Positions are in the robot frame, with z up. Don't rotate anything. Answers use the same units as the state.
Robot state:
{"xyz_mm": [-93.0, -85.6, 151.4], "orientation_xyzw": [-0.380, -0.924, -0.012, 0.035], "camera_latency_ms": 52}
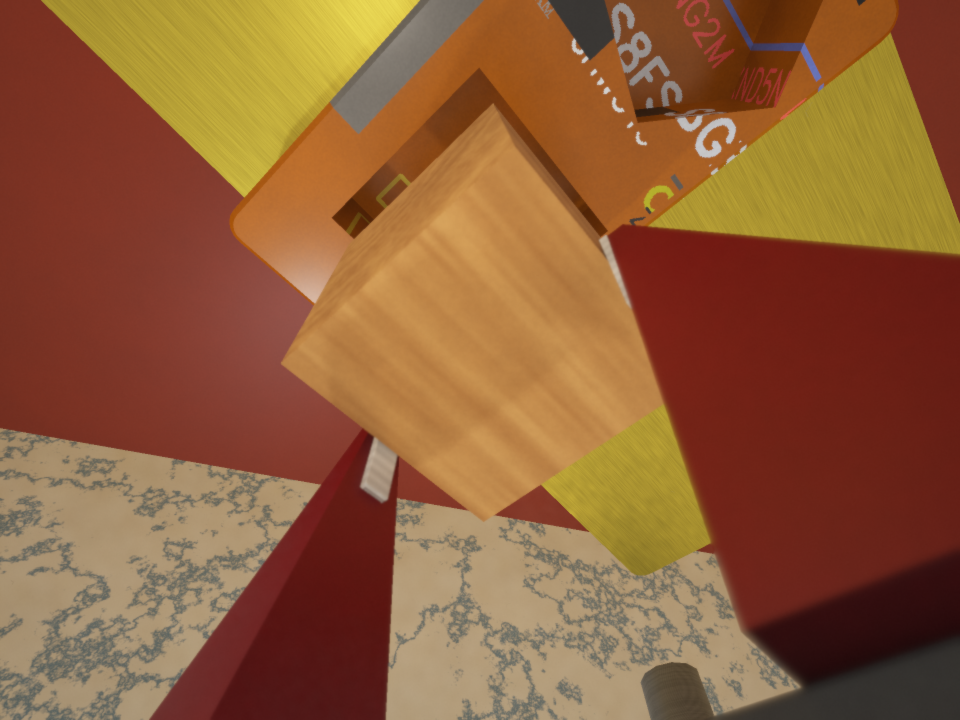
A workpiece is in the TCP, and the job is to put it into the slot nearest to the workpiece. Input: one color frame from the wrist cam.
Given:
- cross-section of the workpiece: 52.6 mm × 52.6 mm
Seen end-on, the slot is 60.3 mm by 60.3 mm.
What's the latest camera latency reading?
52 ms

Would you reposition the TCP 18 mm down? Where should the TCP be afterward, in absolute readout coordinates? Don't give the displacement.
[-93.0, -85.6, 133.4]
